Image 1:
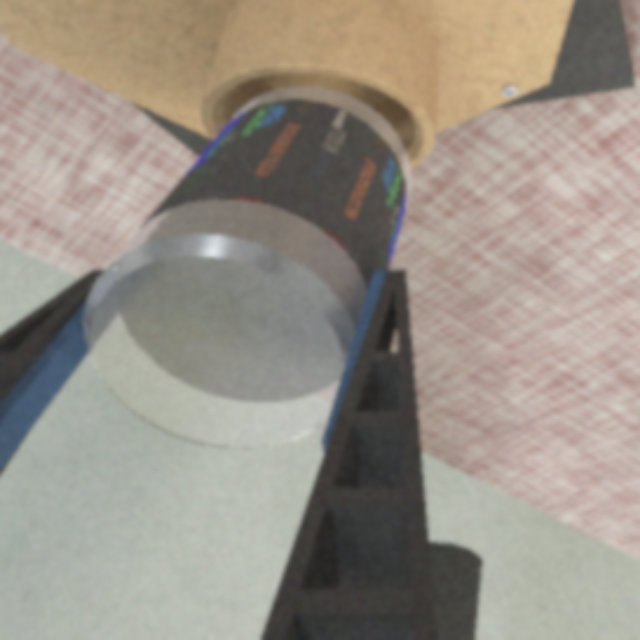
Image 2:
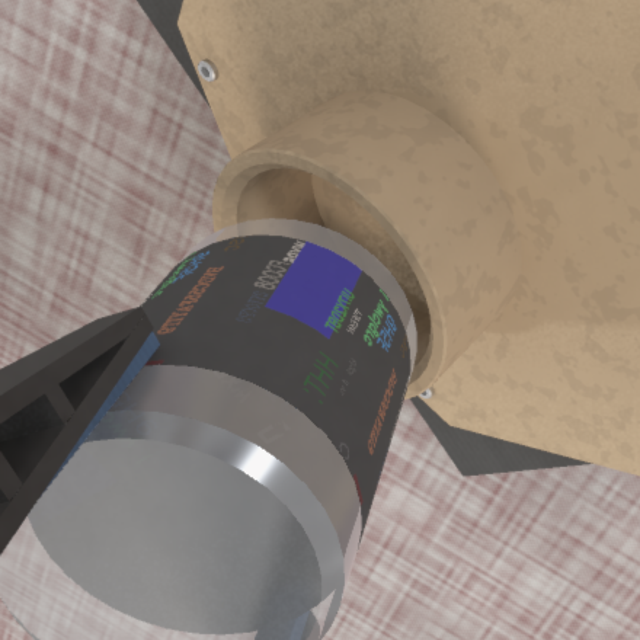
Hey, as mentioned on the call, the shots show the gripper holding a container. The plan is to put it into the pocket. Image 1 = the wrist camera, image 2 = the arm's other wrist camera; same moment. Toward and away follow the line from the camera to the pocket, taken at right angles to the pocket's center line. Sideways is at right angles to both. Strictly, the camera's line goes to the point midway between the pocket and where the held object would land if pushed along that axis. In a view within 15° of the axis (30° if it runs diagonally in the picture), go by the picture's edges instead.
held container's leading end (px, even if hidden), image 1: (318, 169)
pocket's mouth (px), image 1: (320, 133)
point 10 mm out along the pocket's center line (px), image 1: (314, 173)
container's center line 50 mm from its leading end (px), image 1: (227, 341)
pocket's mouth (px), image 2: (323, 283)
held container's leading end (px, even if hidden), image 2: (293, 328)
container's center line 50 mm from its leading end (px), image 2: (168, 552)
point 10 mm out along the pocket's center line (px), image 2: (280, 317)
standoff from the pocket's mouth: 10.5 mm
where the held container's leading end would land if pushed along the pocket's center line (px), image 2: (337, 291)
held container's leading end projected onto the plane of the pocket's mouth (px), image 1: (325, 126)
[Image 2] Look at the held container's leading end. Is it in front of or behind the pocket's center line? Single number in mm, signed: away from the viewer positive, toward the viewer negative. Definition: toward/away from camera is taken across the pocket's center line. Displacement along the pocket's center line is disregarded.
-1.8
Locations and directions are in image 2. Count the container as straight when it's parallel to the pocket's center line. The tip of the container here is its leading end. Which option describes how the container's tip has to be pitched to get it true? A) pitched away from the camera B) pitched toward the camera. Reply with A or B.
B
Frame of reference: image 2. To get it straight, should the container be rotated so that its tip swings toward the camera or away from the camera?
Toward the camera
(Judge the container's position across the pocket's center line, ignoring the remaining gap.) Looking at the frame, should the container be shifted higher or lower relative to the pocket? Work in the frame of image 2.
Higher
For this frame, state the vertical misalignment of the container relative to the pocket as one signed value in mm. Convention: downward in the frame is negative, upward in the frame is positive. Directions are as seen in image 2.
-2.6 mm
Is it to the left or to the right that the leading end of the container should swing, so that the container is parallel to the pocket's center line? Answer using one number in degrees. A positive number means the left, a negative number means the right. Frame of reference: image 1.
10
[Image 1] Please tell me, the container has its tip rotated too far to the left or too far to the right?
Too far to the right.
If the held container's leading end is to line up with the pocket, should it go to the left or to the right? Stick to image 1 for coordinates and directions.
left
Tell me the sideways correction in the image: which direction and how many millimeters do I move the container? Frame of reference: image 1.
Left, 0.7 mm
